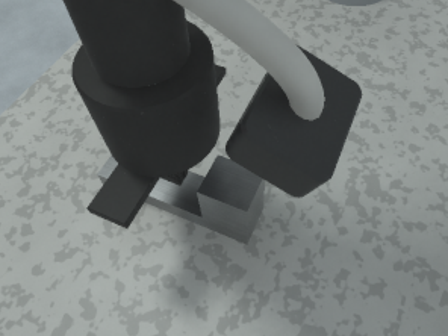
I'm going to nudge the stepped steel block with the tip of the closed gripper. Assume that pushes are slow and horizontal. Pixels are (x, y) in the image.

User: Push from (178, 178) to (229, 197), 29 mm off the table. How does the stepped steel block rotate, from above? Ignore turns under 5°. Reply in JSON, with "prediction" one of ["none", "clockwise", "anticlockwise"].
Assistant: {"prediction": "none"}
